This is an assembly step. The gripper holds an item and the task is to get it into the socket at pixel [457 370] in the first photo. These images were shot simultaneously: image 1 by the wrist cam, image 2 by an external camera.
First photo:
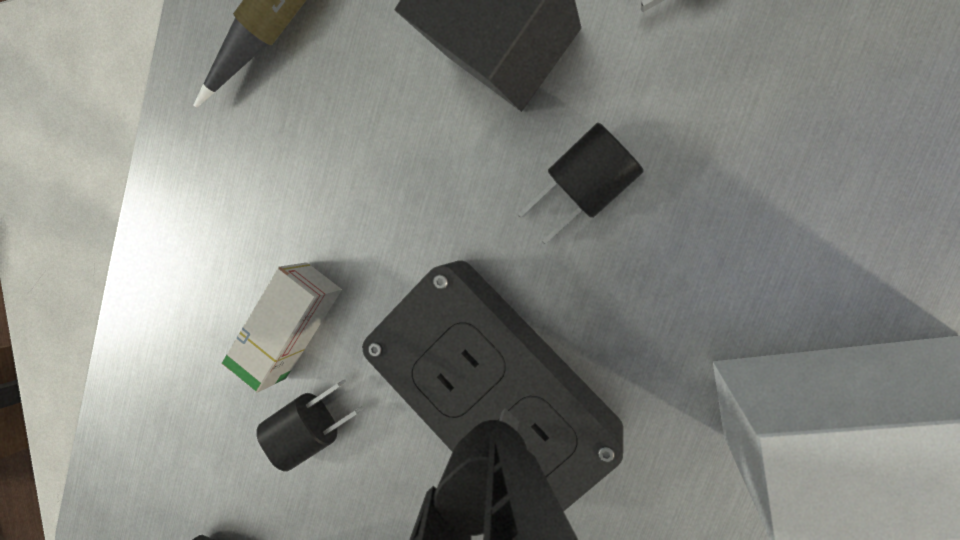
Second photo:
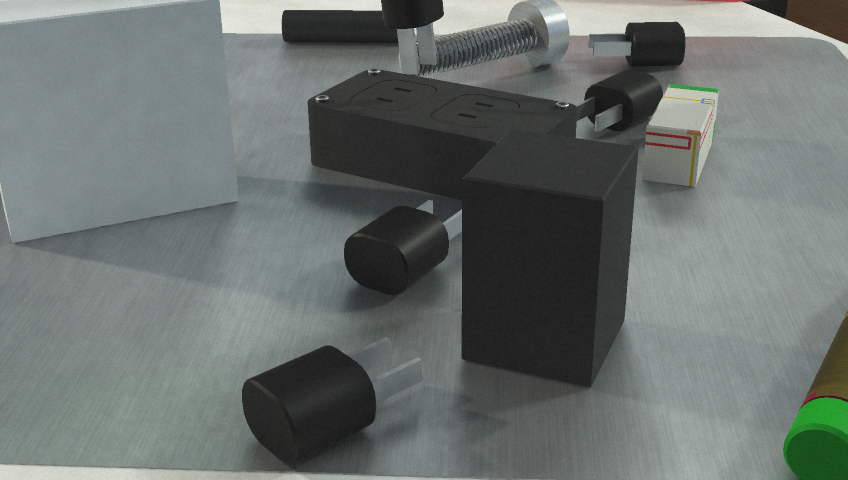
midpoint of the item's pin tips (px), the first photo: (497, 428)
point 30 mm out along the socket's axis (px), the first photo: (430, 396)
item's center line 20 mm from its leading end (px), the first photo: (488, 458)
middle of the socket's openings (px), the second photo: (475, 110)
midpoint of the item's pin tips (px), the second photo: (419, 69)
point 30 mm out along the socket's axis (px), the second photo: (476, 28)
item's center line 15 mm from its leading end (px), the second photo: (415, 28)
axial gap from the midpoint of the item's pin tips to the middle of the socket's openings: 11.8 mm
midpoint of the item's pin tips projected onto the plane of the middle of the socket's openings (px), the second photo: (420, 100)
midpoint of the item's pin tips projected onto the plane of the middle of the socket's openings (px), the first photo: (504, 416)

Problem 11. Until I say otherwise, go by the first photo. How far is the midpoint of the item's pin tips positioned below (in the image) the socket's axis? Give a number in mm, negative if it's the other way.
14.9

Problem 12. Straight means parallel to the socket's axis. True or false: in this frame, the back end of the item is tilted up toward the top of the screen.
False

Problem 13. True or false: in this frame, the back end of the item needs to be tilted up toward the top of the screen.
True

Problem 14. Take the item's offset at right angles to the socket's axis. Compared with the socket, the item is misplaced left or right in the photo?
Right

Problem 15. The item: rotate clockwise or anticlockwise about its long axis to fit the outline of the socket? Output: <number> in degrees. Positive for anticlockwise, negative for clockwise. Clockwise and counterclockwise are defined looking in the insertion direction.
0.0

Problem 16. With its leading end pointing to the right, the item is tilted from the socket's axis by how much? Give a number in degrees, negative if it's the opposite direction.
-4.6

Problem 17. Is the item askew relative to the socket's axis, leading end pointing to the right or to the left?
left
